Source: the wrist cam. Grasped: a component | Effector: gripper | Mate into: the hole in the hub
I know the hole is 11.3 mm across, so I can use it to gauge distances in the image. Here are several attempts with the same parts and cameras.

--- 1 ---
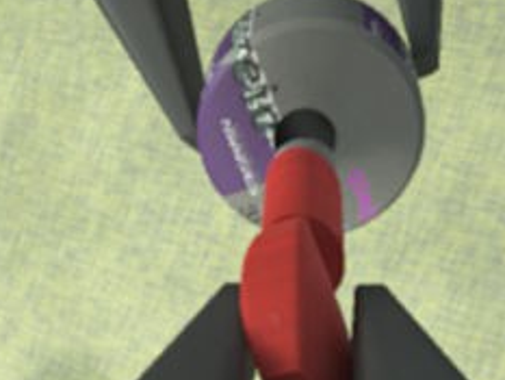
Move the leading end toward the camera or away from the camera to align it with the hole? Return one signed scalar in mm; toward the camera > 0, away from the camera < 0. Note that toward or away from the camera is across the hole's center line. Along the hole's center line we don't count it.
-0.2

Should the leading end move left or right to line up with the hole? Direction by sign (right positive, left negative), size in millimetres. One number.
0.0
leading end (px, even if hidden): (304, 168)
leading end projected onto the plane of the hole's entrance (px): (304, 138)

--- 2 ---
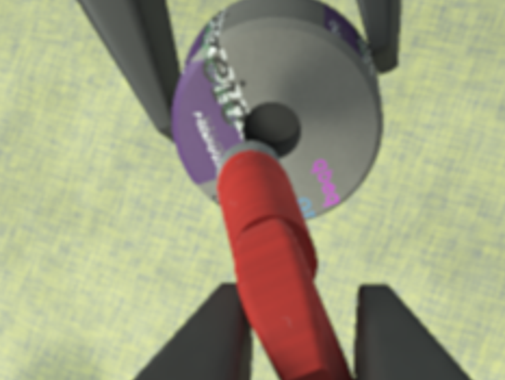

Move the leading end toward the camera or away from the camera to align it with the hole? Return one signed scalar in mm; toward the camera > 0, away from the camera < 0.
-3.5

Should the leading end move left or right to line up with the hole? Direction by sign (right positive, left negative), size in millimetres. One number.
3.3
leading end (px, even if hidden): (248, 171)
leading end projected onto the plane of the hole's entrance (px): (256, 111)

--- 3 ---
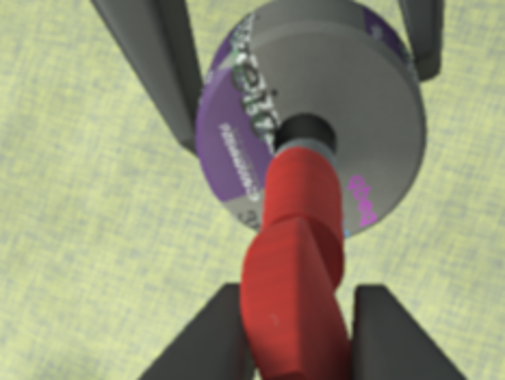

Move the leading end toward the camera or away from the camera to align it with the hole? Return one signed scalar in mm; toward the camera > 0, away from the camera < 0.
0.0

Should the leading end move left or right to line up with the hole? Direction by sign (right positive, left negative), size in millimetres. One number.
0.0
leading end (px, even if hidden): (304, 168)
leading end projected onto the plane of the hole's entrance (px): (304, 145)

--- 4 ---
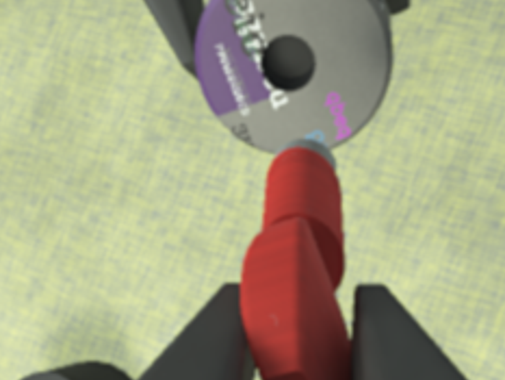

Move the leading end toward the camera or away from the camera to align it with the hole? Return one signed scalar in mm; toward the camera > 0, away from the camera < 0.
0.6

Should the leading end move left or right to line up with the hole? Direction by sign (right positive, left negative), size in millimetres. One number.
-5.5
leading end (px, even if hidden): (304, 168)
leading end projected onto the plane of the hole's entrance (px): (314, 71)

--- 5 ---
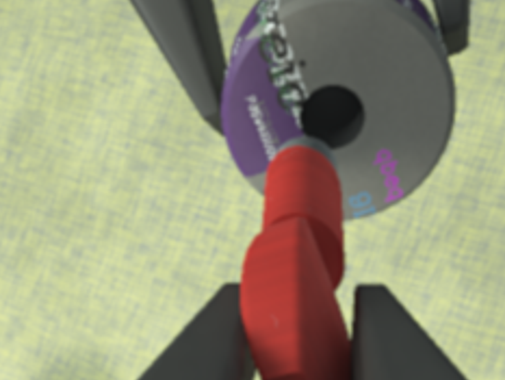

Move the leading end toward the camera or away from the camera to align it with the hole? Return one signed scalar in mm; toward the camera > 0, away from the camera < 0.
3.7

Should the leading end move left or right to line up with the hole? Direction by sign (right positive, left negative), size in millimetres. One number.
4.7
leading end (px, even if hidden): (304, 167)
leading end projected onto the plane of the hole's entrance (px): (304, 139)

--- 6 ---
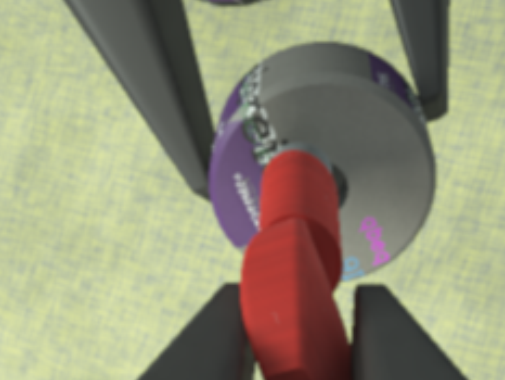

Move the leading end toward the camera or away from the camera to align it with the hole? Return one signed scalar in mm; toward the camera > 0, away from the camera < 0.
-6.4

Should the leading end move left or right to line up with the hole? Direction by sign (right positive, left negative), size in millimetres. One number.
2.9
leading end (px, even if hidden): (299, 172)
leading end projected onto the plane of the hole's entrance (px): (299, 156)

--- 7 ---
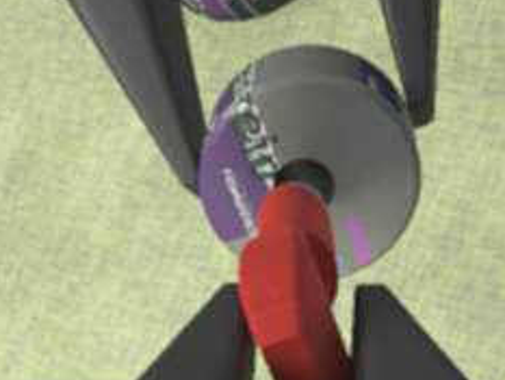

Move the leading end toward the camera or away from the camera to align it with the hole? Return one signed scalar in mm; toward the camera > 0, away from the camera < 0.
-0.3

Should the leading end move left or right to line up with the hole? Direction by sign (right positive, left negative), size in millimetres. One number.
1.4
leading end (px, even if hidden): (295, 212)
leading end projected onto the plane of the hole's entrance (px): (295, 186)

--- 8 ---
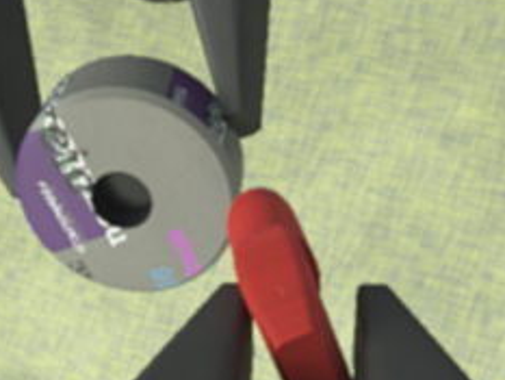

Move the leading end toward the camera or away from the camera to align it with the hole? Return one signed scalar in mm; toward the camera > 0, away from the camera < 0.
-7.7

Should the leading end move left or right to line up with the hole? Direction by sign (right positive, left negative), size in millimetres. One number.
-24.0
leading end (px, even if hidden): (259, 217)
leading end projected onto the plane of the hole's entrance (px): (261, 196)
